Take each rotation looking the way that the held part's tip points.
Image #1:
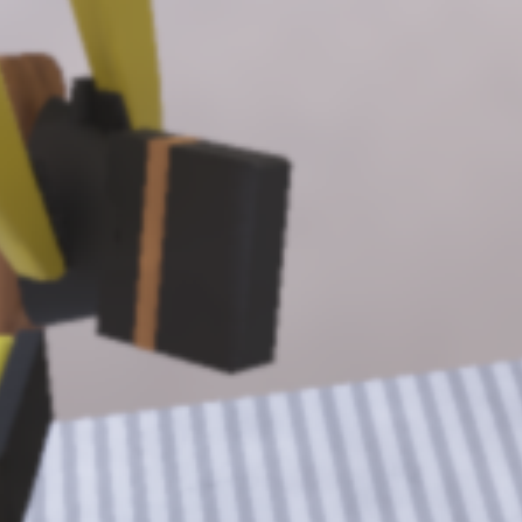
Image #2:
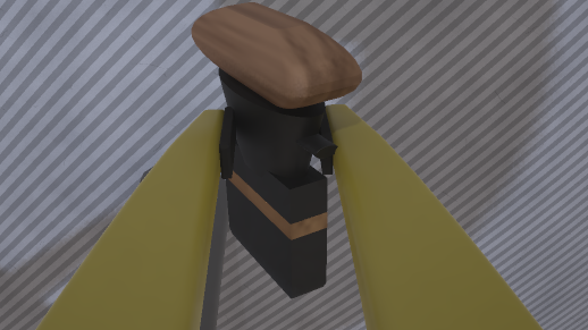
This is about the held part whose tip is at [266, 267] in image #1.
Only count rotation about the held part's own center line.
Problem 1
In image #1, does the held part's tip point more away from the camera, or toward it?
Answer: toward
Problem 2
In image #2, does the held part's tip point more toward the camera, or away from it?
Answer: away
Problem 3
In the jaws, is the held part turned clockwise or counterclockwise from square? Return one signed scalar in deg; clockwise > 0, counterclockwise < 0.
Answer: -28
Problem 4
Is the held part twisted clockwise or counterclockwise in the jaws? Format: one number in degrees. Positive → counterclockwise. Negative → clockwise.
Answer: 28
